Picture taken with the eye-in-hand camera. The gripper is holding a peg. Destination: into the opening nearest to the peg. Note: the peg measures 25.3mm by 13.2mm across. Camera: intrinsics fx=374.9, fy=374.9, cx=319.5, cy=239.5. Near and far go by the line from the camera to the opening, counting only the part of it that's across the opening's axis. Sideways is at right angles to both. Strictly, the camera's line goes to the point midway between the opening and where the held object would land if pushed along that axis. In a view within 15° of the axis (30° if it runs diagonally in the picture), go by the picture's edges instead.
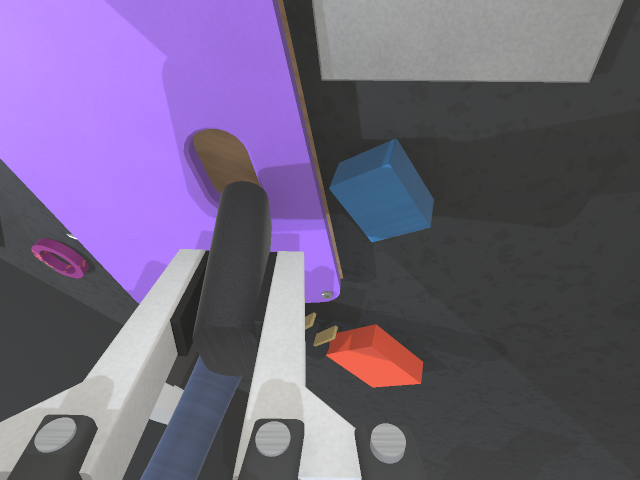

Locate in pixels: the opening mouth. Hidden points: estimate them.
(226, 175)
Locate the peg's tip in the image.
(247, 214)
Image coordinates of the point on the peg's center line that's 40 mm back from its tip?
(231, 341)
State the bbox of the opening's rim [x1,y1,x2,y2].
[187, 131, 261, 212]
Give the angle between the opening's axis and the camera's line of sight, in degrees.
41 degrees
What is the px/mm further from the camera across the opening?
2.7
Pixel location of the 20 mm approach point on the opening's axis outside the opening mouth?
(208, 226)
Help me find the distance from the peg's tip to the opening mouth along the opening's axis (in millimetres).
4.4 mm
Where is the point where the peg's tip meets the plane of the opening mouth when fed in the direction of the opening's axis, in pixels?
(250, 204)
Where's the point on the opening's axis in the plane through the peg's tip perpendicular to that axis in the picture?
(222, 185)
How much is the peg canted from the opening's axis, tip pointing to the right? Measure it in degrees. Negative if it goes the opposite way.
-5
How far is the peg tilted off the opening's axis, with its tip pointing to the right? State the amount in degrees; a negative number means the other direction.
-5
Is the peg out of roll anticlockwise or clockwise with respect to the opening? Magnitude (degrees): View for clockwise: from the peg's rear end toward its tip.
clockwise, 11 degrees
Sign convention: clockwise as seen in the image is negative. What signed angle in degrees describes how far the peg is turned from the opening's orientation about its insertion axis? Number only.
-11
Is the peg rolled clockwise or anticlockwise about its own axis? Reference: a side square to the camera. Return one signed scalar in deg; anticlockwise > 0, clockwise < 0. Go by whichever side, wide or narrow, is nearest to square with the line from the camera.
12
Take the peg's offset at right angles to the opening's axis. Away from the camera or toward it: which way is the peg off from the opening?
away
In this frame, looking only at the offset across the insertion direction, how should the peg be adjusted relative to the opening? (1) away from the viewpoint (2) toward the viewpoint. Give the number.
2
